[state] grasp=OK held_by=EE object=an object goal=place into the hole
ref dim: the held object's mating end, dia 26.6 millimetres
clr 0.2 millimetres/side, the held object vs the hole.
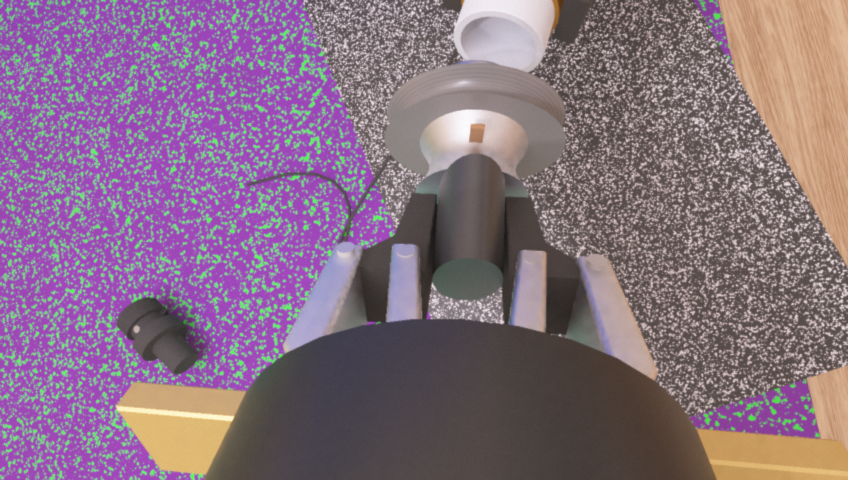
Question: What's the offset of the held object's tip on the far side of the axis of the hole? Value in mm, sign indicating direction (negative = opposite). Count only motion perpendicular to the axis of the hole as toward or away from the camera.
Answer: 1.4

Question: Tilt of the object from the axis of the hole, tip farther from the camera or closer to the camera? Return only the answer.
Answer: Farther

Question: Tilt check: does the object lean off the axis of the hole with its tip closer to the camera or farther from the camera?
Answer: Farther

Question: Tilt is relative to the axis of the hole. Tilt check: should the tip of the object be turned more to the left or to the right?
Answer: right
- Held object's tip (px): (476, 84)
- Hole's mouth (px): (497, 46)
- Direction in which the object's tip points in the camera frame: [0.07, -0.95, 0.30]
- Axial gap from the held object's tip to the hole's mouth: 16.1 mm
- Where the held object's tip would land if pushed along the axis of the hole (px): (488, 46)
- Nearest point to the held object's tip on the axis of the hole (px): (485, 85)
